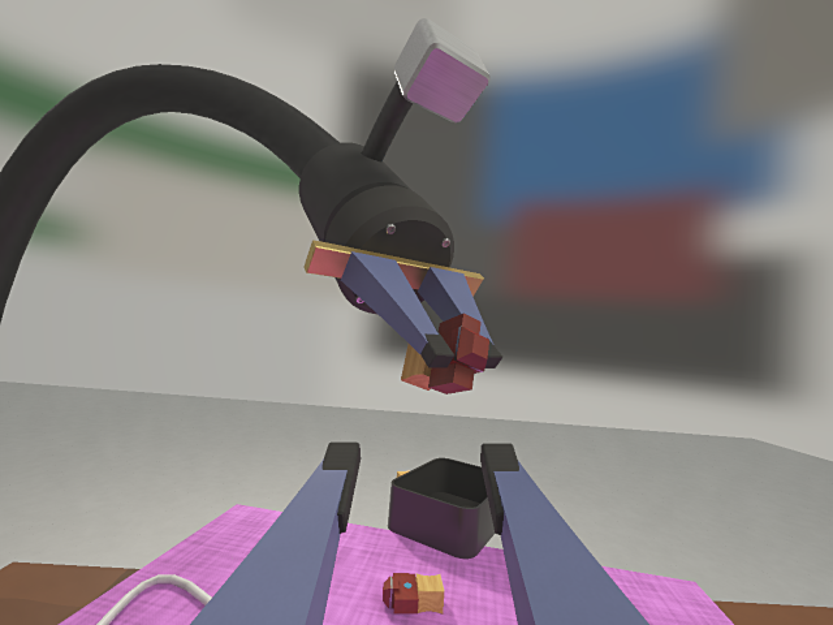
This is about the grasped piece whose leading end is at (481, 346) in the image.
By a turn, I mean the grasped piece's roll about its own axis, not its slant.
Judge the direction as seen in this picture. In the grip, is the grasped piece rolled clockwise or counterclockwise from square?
Clockwise

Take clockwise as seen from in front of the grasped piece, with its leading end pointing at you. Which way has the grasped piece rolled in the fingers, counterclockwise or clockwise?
Clockwise

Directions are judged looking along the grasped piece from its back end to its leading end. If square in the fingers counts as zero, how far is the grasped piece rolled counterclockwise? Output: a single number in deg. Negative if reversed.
19

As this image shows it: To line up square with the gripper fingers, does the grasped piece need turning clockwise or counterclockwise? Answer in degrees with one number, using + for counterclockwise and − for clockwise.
19
